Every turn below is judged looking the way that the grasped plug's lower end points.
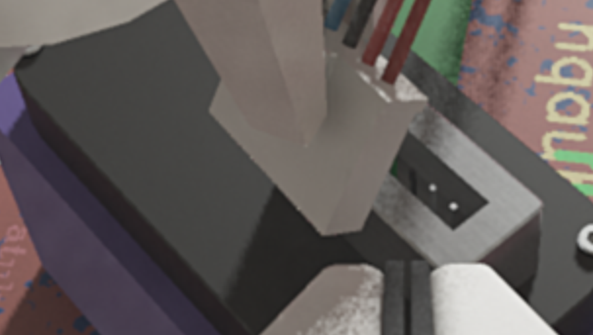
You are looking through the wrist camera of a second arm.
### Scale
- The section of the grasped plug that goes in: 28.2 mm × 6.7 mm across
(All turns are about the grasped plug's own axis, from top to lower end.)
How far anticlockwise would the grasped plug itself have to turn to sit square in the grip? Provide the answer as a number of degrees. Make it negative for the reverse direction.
34
